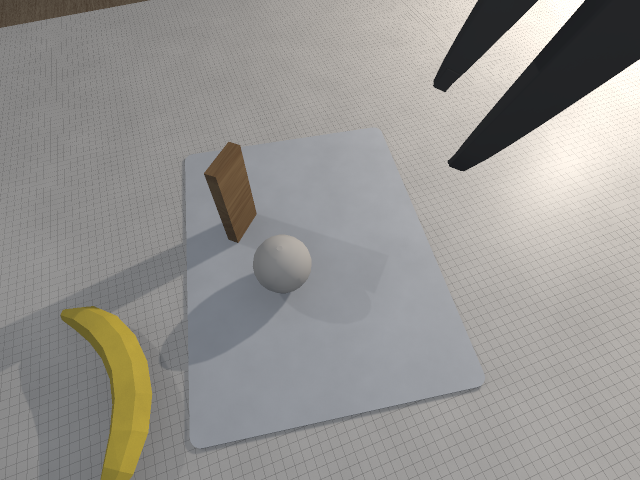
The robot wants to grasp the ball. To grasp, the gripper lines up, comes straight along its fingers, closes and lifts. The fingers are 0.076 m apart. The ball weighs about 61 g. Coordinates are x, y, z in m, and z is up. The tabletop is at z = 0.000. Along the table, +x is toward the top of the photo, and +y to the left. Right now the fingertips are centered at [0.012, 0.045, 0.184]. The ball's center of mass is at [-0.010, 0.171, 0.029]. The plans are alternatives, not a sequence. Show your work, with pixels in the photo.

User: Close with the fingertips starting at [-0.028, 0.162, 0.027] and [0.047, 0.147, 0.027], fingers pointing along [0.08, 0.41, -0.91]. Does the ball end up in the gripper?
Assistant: Open fingertips: [291, 281] and [307, 219]
Their height above the table: 0.027 m
Way in: a finger hits the ball at [293, 273].
Answer: No

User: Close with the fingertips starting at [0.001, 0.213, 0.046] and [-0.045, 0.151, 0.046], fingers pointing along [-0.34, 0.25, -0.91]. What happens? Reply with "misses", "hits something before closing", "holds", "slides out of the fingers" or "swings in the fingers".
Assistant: Open fingertips: [238, 246] and [300, 287]
Their height above the table: 0.046 m
Way in: clear.
The fingers overlap it by 0.015 m from their tips.
They meet a corner or a slope.
That's too steep for friction to hold.
Answer: slides out of the fingers

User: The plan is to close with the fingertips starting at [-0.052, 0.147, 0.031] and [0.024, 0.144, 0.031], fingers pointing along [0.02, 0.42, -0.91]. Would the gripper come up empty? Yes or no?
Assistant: Open fingertips: [305, 301] and [310, 233]
Their height above the table: 0.031 m
Way in: clear.
The fingers overlap it by 0.010 m from their tips.
They only catch its edge, so the first finger pushes it aside.
Answer: Yes
